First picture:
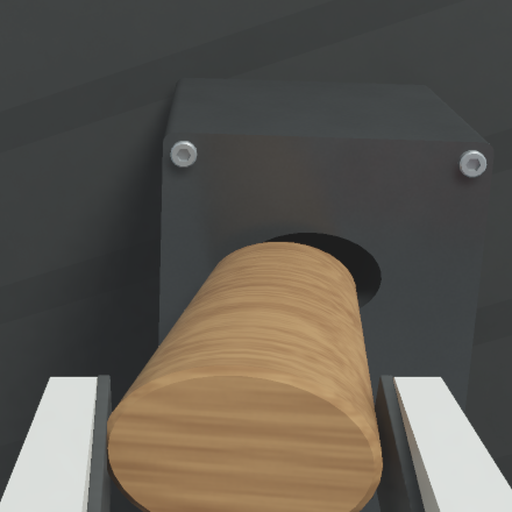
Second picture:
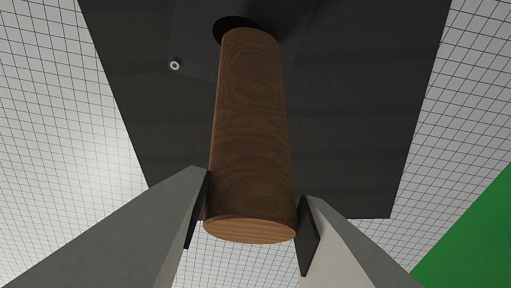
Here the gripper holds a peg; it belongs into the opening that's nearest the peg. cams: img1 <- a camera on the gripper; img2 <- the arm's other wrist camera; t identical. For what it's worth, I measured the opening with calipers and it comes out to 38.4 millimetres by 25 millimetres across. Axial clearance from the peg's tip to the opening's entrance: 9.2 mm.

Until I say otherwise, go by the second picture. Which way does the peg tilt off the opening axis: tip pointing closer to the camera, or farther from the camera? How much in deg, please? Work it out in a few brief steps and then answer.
If it were straight, the peg would be seen about 19° from end-on
It's seen about 32° from end-on
Its tail end leans 32 - 19 = 13° farther from the camera, so its tip points closer to the camera
=> closer, 13 deg

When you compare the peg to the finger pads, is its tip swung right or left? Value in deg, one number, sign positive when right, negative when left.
-9

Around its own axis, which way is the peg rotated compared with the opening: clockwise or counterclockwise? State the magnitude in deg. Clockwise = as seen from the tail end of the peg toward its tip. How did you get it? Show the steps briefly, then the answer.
Across its tip, its midline runs from (224, 38) to (276, 50)
Matched to the opening, that would run from (224, 38) to (276, 51)
So it's rolled about 1° counterclockwise
=> counterclockwise, 1 deg

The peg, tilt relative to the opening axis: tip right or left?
left
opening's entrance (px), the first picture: (309, 276)
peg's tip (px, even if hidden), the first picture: (281, 288)
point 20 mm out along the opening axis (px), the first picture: (316, 306)
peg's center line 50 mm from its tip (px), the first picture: (271, 329)
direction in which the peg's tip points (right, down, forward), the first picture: [0.15, -0.07, 0.99]
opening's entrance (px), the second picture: (240, 36)
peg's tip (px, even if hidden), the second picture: (250, 44)
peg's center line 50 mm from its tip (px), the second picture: (250, 95)
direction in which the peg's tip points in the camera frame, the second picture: [-0.01, -0.76, 0.64]
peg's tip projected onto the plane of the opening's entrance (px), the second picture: (251, 39)
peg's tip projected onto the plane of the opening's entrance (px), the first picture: (279, 275)
